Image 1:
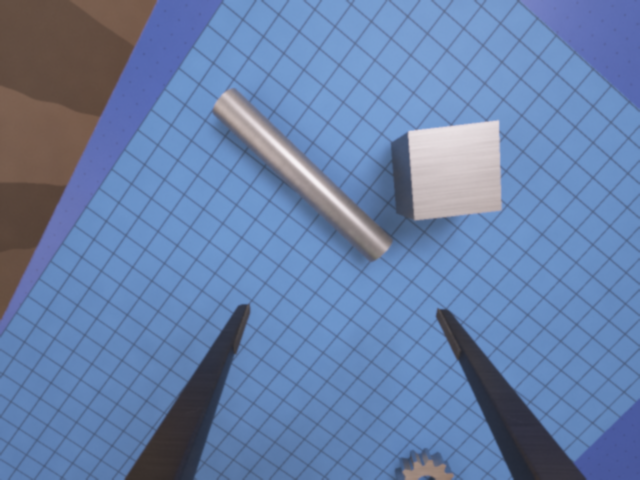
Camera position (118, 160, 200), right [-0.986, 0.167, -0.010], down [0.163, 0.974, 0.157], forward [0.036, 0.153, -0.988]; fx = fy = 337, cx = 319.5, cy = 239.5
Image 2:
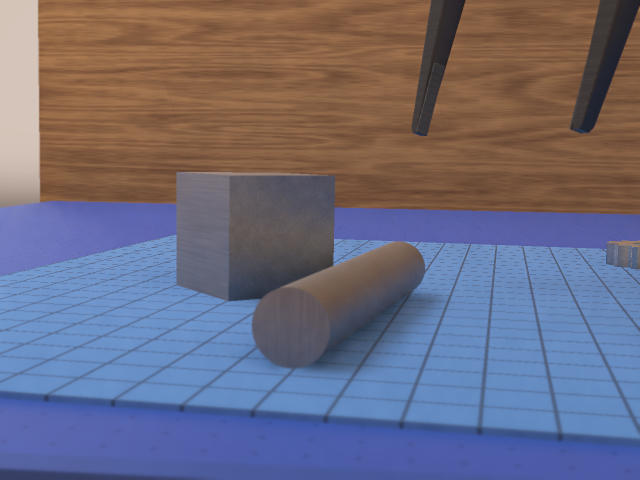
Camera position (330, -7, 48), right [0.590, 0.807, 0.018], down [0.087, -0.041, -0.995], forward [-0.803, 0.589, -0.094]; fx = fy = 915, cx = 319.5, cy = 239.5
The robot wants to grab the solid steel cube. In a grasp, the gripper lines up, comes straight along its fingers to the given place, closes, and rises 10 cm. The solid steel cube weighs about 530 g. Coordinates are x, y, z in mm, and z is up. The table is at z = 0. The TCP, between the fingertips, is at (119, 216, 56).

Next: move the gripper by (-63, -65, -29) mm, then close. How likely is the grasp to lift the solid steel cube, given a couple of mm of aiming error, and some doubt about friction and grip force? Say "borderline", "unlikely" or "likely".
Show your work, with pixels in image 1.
Open fingertips: (361, 144) and (529, 147)
Their height above the table: 27 mm
Way in: clear.
The fingers overlap it by 15 mm from their tips.
Width at the pads: 41 mm
Once gripped, the pads press on it about 5° from head-on.
Weight: about 530 g
Center of mass: (440, 173)
The pads can hold that.
Answer: likely
